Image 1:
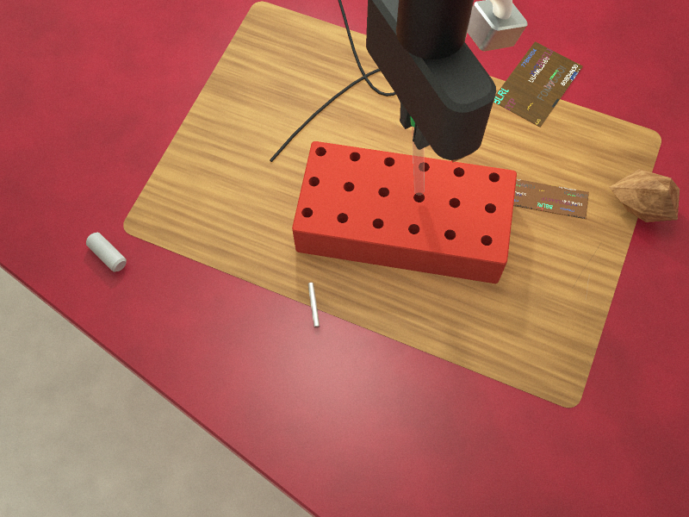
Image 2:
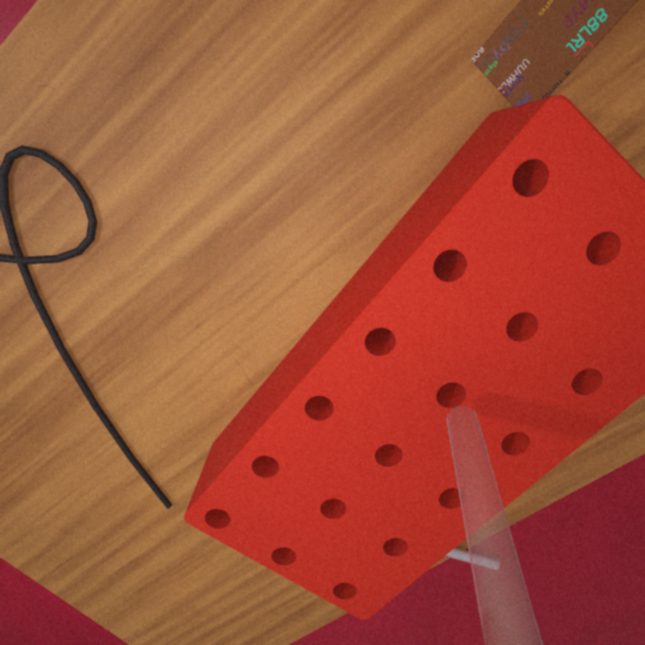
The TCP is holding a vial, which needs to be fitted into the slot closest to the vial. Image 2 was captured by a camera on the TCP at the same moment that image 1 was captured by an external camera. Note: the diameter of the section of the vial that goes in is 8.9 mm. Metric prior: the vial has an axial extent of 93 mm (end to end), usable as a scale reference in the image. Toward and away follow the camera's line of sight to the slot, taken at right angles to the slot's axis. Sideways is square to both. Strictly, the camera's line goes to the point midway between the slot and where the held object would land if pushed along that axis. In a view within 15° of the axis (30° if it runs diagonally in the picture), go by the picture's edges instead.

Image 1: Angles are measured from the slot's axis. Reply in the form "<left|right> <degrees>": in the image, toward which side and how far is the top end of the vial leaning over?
left 6.0
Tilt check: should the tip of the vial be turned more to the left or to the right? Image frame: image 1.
left
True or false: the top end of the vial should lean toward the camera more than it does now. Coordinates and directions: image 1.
True
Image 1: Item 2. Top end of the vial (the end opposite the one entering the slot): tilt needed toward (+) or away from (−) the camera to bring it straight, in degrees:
7.4°
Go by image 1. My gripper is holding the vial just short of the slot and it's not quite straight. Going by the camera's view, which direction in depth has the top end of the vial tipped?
Away from the camera
